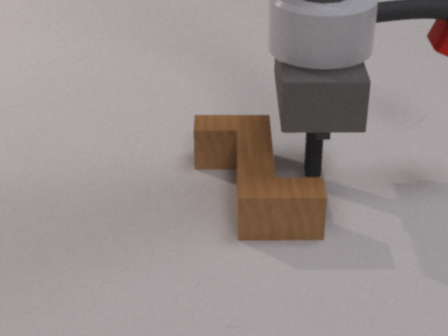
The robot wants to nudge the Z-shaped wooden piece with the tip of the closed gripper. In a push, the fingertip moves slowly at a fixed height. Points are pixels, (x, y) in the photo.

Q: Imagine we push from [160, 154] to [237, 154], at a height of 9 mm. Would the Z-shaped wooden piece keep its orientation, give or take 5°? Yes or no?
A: No

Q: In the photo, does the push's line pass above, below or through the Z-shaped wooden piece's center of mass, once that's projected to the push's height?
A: Above it

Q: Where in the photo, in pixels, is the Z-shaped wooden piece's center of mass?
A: [254, 173]

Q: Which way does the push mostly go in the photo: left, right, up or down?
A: right
